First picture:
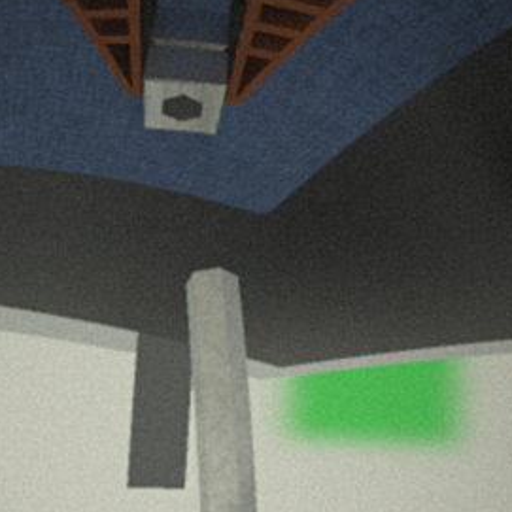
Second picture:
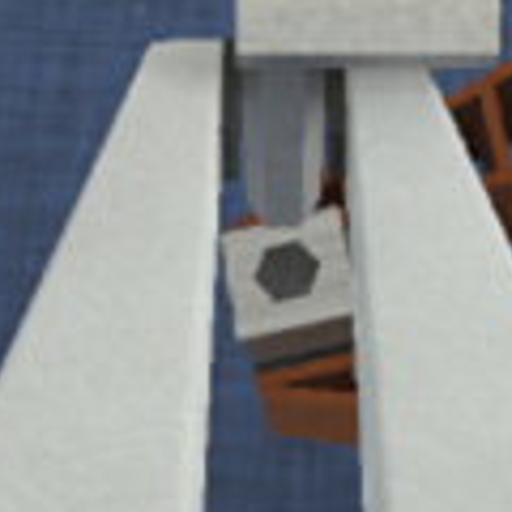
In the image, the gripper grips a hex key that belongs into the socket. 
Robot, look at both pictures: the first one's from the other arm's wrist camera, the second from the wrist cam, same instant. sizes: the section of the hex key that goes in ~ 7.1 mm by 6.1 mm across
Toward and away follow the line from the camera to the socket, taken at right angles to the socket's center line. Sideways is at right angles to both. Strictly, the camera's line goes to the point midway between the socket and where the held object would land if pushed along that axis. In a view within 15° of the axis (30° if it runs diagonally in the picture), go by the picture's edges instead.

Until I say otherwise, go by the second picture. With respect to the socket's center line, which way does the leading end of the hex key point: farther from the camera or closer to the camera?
farther
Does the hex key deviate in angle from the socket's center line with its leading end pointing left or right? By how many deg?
7° left
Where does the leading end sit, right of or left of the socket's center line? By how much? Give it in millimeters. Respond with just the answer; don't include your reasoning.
3.2 mm right
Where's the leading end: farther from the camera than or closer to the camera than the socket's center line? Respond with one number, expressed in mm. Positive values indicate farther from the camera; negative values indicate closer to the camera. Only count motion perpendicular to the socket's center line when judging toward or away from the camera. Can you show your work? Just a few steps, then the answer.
The second picture: leading end at (283, 199), socket at (286, 271)
The first picture: leading end at (211, 277), socket at (182, 108)
Let g be the gap along the axis, d the offset away from the second picture's camera, and s the offset to the right in the second picture
s ≈ 3.2 mm
In the second picture it looks 6.3 mm out along the axis: 0.39 g + 0.92 d - 0.02 s = 6.3
In the first picture it looks 22.1 mm out along the axis: 0.76 g + 0.18 d - 0.63 s = 22.1
Solving: g = 33.5 mm, d = -7.3 mm
Final answer: -7.3
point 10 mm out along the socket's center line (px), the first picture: (177, 152)
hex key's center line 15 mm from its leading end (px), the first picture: (220, 384)
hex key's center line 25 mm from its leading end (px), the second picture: (283, 116)
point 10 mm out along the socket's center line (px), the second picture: (269, 239)
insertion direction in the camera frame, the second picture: [0.19, 0.43, 0.88]
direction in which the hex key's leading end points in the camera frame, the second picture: [0.00, 0.36, 0.93]
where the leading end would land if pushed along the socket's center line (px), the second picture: (340, 311)
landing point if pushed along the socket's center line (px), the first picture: (222, 94)
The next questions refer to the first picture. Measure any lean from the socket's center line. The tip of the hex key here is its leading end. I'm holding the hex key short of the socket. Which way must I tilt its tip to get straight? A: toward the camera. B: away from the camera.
A
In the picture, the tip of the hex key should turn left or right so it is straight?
right
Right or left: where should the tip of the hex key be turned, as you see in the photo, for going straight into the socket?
right
